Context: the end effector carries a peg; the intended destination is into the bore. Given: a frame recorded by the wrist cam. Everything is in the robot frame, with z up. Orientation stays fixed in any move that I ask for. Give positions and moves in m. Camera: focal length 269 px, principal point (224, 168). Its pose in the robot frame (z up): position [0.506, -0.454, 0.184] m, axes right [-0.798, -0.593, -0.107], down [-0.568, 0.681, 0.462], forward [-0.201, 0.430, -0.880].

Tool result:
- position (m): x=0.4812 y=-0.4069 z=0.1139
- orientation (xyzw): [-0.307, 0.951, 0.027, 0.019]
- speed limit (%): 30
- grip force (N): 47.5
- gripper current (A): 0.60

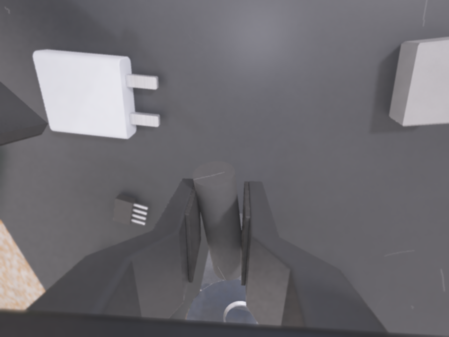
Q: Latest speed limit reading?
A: 30%

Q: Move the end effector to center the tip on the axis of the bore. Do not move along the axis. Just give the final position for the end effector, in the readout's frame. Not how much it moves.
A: x=0.4761 y=-0.4104 z=0.1198
